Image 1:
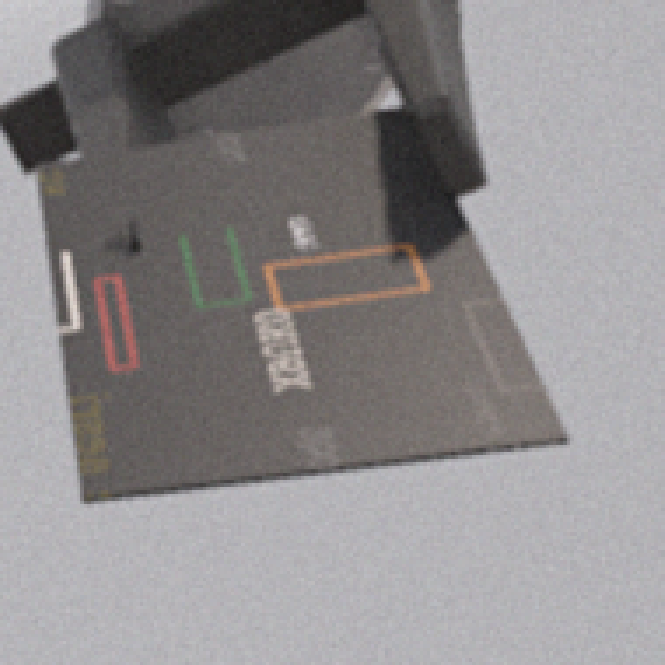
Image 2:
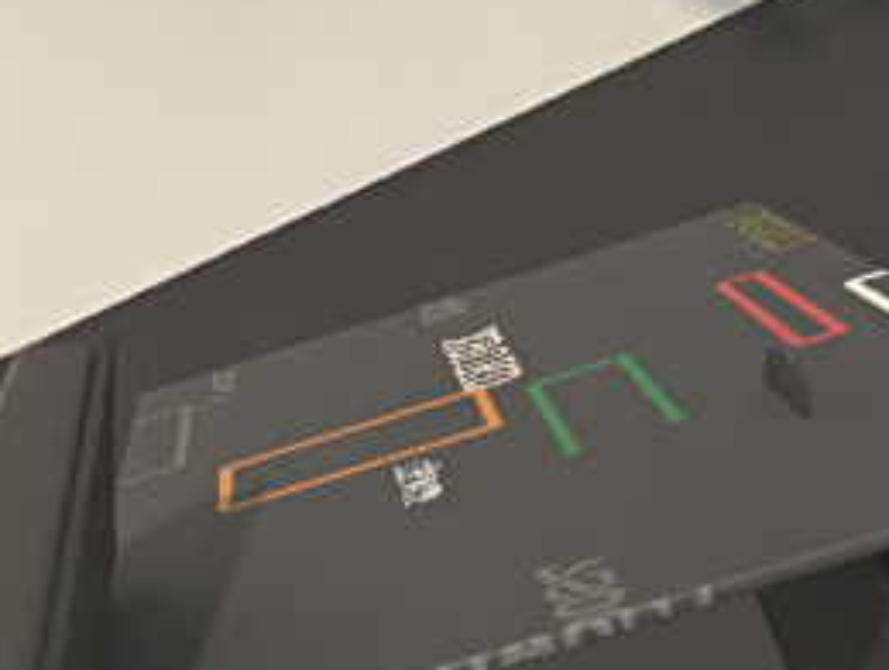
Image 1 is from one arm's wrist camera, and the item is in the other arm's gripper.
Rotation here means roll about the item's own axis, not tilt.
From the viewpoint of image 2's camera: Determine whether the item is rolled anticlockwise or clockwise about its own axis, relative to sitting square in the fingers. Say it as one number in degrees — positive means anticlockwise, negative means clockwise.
18.9
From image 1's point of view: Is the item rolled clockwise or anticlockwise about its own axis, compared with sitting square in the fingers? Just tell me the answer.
Clockwise
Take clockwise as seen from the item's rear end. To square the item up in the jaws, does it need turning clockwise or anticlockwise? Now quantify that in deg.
Clockwise, 18.9°
